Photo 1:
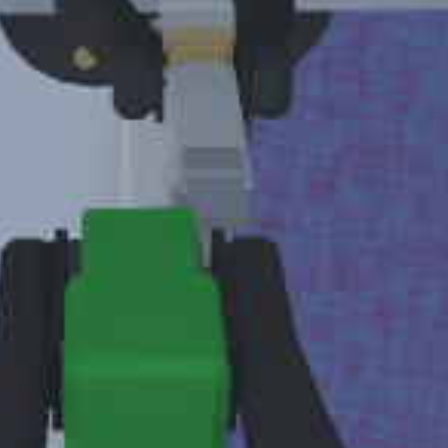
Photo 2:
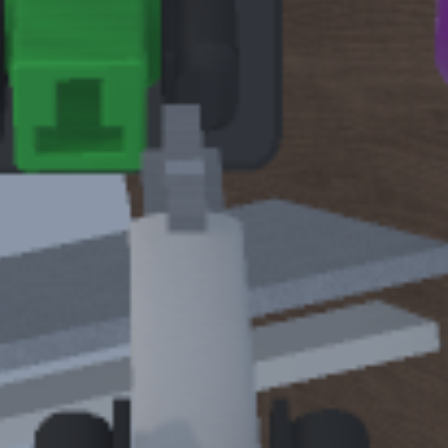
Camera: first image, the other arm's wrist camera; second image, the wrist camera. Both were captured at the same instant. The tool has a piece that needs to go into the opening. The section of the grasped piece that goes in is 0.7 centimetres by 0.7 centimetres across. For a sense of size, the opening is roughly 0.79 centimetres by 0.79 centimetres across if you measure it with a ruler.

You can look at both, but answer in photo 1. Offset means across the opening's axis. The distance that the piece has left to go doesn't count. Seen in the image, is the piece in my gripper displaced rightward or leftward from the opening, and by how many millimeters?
Rightward, 9 mm
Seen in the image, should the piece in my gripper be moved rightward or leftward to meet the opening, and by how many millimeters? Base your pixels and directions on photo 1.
Leftward, 9 mm
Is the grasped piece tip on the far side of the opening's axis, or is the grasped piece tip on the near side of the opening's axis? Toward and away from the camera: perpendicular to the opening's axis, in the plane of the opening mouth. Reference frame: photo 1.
far side
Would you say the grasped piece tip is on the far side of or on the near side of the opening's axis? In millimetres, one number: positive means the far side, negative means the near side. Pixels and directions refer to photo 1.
1
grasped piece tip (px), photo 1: (219, 242)
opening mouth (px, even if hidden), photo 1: (137, 254)
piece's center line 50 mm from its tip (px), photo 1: (198, 60)
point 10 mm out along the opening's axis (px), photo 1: (135, 209)
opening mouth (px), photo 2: (79, 119)
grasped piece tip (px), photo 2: (180, 135)
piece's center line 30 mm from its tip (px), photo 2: (191, 354)
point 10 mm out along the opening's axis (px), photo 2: (77, 185)
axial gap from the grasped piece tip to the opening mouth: 3 mm
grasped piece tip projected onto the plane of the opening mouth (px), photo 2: (180, 115)
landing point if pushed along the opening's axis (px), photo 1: (220, 256)
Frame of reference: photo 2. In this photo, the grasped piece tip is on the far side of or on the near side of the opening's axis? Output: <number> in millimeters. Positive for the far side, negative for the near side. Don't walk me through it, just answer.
0
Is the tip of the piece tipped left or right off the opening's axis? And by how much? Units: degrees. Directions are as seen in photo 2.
left, 1°
